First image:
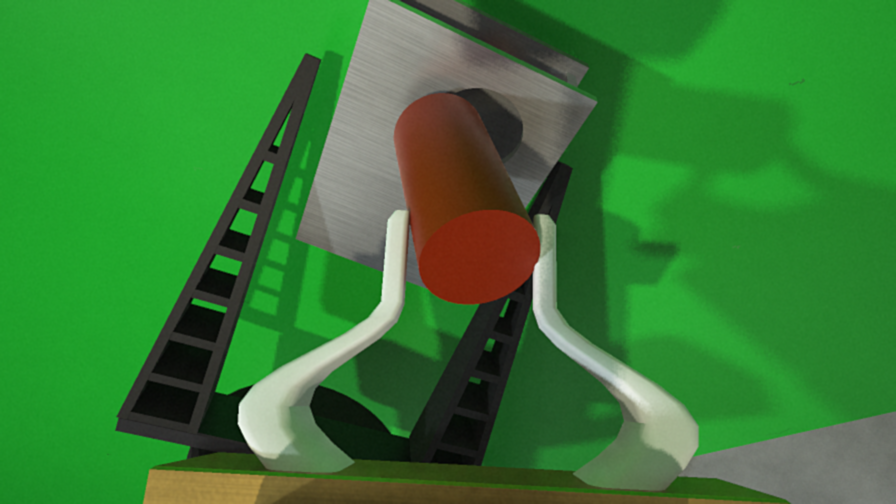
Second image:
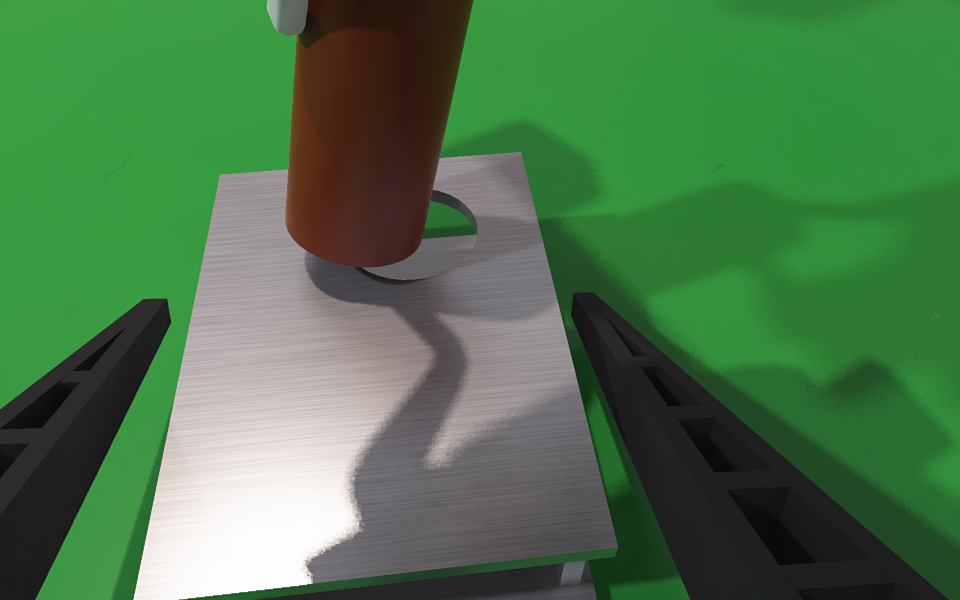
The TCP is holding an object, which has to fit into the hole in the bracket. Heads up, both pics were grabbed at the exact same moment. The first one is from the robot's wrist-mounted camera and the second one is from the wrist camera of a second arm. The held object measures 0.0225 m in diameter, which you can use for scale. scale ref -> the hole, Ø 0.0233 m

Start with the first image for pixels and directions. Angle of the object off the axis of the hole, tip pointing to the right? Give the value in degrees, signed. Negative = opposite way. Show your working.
Tip at [438, 136]
30 mm back along its center line: [461, 205]
If it were straight, that would be at [421, 207]
The difference has a component of 39.3 px to the right
At about 4.86 px/mm, that's 39.3 / 4.86 = 8.1 mm
Its back end leans asin(8.1 / 30) = 16° that way, so its tip points to the left
=> -16

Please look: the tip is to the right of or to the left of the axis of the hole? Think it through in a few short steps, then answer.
Tip at [438, 136], hole at [477, 131]
Gap along the axis ≈ 5.2 mm
Pushed straight in, it lands at [441, 126]
Its miss has a component of 36.5 px to the left
Scale that way ≈ 3.9 px/mm
Offset = 36.5 / 3.9 = 9.4 mm
=> left

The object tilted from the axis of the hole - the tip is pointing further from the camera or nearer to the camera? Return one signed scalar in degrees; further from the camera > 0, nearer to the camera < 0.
3
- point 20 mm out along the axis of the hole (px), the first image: [471, 173]
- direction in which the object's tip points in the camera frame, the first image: [-0.17, -0.64, 0.75]
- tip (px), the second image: [355, 224]
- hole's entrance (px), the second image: [410, 231]
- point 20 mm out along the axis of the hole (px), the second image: [400, 135]
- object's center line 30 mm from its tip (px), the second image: [380, 49]
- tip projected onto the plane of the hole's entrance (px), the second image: [359, 246]
